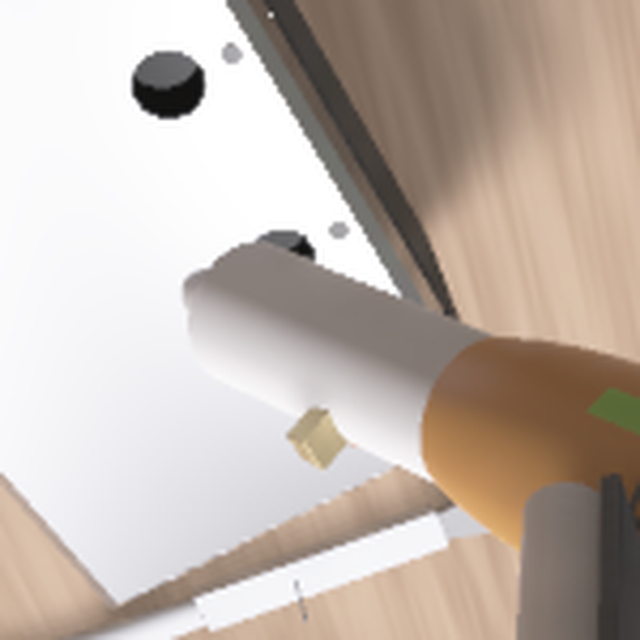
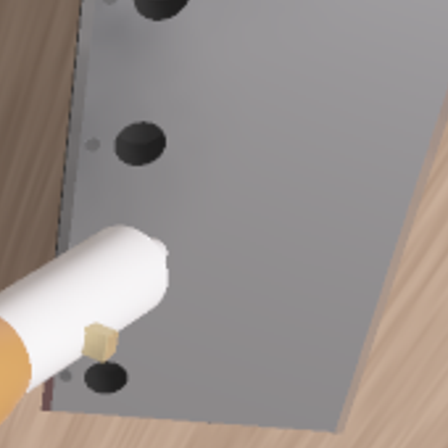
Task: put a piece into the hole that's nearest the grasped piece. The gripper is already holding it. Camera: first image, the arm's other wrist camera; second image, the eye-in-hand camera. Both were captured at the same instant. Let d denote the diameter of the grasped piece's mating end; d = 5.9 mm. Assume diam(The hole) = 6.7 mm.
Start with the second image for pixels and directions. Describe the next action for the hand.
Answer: Tilt the piece's rear end 32 deg right and 9 deg away from the camera, pivoting on its tip. Shift the piece 2 mm left and 1 mm away from the camera. Then push it straight in.
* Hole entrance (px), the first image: (169, 85)
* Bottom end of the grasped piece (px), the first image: (197, 290)
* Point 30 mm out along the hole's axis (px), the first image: (214, 272)
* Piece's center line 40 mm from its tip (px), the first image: (568, 455)
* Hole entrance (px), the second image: (140, 144)
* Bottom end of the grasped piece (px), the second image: (154, 251)
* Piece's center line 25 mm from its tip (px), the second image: (25, 334)
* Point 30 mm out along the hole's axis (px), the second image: (133, 268)
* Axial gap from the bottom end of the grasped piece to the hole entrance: 29 mm
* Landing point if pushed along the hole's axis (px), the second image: (159, 133)
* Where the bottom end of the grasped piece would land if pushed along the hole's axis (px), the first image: (156, 111)
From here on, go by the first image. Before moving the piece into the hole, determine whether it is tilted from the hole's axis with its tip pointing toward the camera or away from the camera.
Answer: Away
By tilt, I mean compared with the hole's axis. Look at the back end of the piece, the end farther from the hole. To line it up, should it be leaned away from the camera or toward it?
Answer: Away
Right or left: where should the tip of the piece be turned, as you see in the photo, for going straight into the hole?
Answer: right
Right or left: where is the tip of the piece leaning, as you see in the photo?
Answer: left
